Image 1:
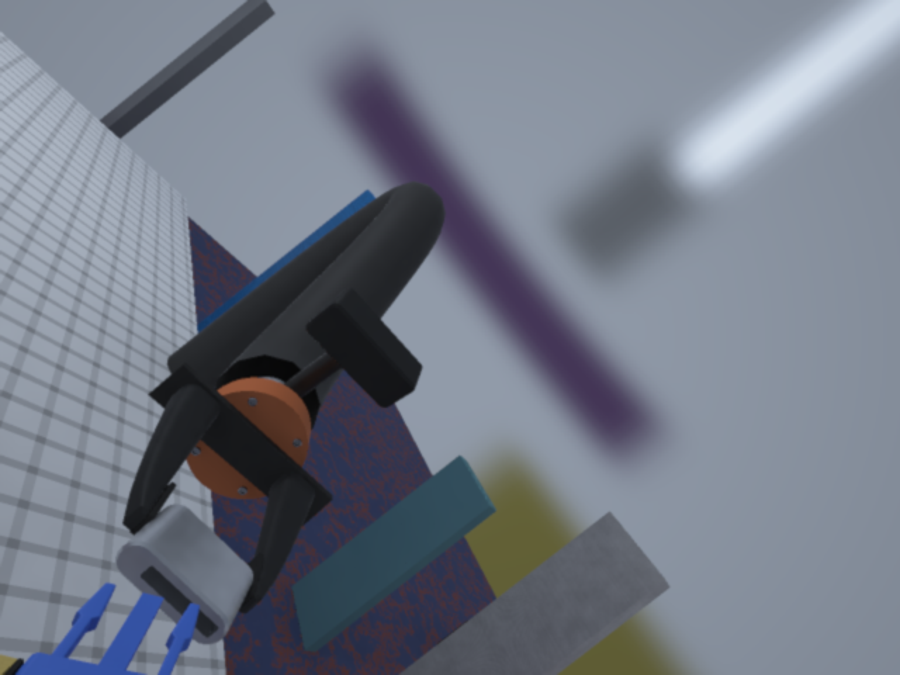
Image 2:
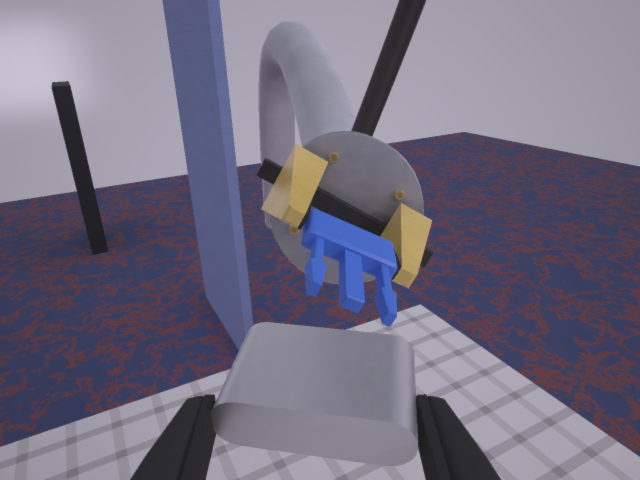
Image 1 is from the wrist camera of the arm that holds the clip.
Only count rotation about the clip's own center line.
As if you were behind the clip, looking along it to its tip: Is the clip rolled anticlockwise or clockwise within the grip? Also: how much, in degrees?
Clockwise, 3.1°
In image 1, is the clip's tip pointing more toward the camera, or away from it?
Away
